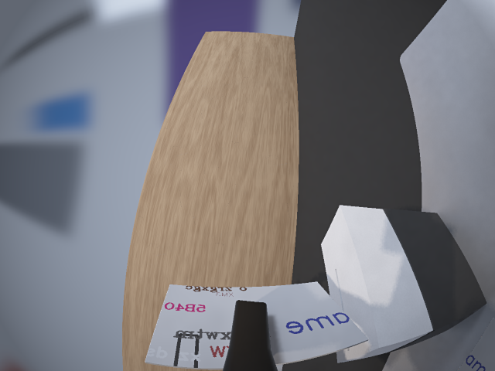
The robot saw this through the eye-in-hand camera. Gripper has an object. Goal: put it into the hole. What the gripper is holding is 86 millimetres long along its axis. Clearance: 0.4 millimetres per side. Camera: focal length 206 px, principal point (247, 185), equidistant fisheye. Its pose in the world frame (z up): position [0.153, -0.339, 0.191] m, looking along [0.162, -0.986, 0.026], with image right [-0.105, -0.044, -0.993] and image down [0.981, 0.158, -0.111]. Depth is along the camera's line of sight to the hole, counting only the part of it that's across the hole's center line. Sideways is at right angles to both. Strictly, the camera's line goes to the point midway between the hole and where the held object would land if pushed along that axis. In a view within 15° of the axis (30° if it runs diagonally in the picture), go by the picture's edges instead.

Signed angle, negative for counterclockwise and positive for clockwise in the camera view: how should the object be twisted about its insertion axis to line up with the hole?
31°

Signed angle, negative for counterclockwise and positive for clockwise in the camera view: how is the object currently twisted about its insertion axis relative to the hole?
-31°

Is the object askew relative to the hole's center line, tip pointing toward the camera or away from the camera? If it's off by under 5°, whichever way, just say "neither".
away
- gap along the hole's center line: 9 mm

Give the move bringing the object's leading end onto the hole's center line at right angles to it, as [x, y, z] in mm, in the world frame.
[9.2, -10.0, 0.0]
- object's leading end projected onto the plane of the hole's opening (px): (354, 305)
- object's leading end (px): (339, 307)

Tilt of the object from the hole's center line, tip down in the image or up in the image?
up

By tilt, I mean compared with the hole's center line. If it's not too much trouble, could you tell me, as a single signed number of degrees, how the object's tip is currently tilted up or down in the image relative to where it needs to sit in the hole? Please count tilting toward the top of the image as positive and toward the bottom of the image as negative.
+8°
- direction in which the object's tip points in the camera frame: [0.99, 0.05, 0.15]

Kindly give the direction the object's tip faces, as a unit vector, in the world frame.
[-0.03, -0.18, -0.98]

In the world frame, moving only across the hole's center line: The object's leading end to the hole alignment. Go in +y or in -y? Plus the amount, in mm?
10 mm -y

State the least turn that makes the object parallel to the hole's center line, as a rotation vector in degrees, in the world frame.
[11, -2, 0]

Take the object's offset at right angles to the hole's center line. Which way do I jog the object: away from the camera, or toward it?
away

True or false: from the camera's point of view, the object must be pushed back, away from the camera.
True
